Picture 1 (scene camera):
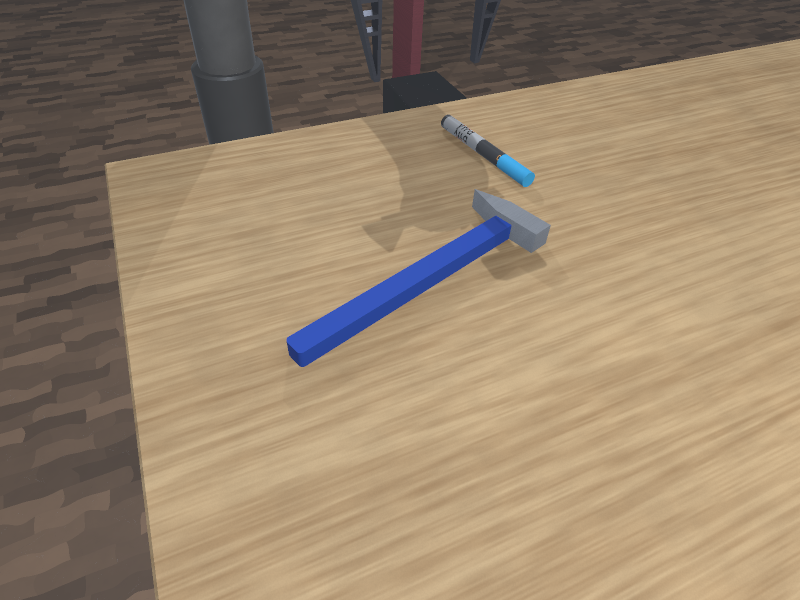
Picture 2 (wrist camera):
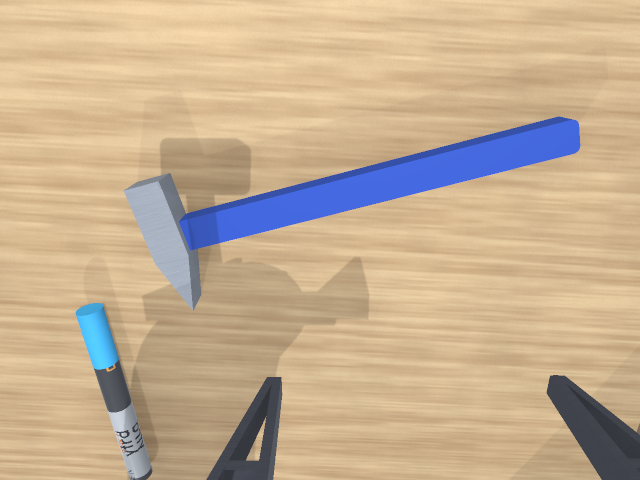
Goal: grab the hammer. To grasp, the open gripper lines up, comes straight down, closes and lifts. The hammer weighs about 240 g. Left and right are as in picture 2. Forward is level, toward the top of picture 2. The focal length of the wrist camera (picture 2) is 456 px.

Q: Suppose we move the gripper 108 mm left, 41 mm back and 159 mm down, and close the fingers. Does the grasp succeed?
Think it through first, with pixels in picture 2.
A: Open fingertips: (125, 266) and (232, 265)
Their height above the table: 13 mm
Way in: clear.
The fingers overlap it by 8 mm from their tips.
Width at the pads: 17 mm
Once gripped, the pads press on it about 15° from head-on.
Weight: about 240 g
Center of mass: (199, 225), 28 mm horizontally from the middle of where it's gripped
The pads can hold that.
Answer: Yes
